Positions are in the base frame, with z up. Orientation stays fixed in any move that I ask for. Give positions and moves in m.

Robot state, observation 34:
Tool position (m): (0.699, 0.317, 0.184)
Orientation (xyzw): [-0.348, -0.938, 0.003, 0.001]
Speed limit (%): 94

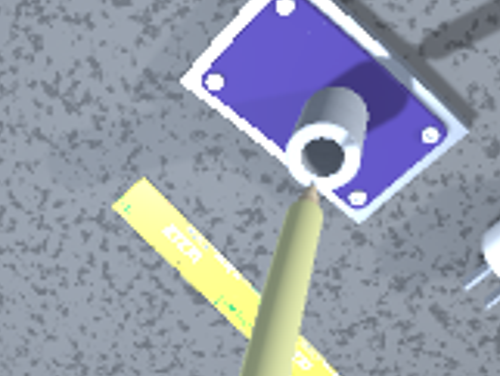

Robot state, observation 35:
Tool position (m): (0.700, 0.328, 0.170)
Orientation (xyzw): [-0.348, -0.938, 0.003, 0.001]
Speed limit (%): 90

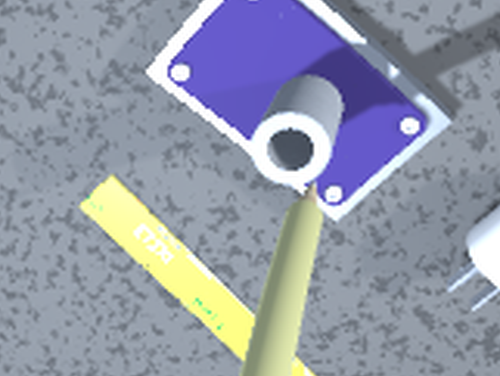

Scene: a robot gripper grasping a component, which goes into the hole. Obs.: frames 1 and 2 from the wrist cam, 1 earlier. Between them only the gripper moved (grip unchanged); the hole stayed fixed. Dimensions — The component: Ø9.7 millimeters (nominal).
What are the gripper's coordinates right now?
(0.700, 0.328, 0.170)
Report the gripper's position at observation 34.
(0.699, 0.317, 0.184)
